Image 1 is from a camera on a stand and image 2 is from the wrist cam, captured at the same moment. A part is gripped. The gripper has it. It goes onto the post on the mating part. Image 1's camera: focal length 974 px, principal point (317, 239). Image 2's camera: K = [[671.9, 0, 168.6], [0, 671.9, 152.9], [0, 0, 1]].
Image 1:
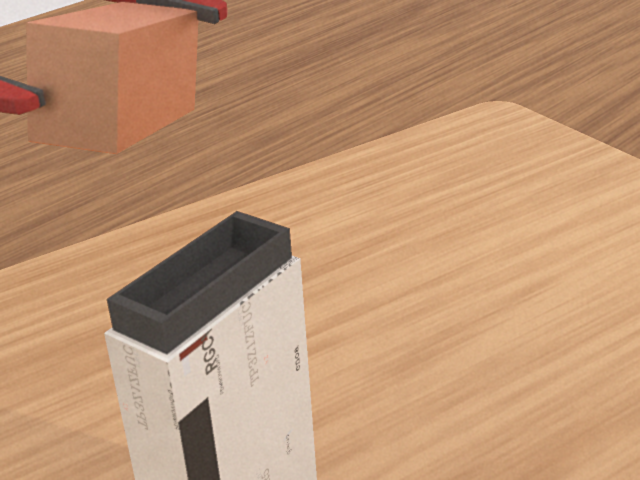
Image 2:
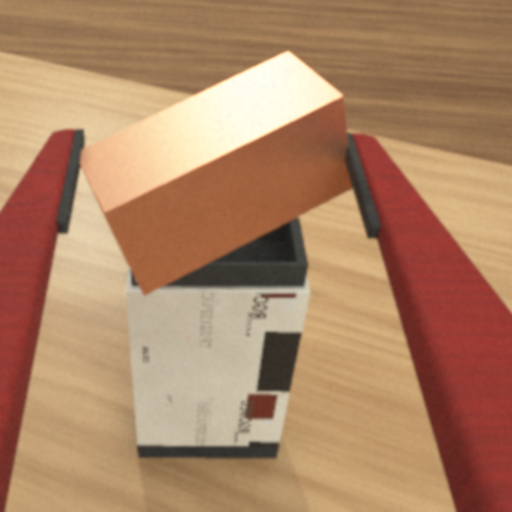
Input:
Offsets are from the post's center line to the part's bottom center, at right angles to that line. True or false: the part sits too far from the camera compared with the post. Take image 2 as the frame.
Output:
False
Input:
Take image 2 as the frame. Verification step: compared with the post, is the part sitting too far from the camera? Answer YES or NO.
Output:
NO
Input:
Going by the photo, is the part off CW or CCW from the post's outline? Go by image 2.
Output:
It's off 23° CCW.
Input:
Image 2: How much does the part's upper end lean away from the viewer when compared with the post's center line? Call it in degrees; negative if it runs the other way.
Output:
-2
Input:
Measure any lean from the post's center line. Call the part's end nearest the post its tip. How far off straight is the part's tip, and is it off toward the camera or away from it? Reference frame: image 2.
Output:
2°, away from the camera
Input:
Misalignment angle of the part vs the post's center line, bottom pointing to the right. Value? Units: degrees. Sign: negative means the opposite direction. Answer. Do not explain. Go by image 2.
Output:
+14
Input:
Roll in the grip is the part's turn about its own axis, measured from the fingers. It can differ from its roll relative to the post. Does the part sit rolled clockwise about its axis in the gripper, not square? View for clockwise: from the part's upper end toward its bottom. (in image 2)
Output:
no
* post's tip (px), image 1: (202, 261)
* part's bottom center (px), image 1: (118, 124)
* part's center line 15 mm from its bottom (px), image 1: (119, 67)
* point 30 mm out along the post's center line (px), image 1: (188, 162)
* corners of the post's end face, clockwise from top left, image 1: (106, 299), (236, 210), (289, 228), (161, 322)
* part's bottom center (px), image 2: (230, 212)
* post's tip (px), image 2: (217, 240)
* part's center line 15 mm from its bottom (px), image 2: (216, 168)
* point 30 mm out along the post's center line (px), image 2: (222, 165)
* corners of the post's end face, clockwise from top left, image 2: (133, 216), (299, 217), (308, 265), (130, 264)
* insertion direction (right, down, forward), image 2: [0.01, 0.76, 0.65]
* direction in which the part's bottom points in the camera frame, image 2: [0.26, 0.73, 0.63]
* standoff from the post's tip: 35.2 mm
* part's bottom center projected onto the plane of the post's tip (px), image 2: (223, 302)
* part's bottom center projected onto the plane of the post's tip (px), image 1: (139, 239)
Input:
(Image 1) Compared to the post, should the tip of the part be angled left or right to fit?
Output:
Right.
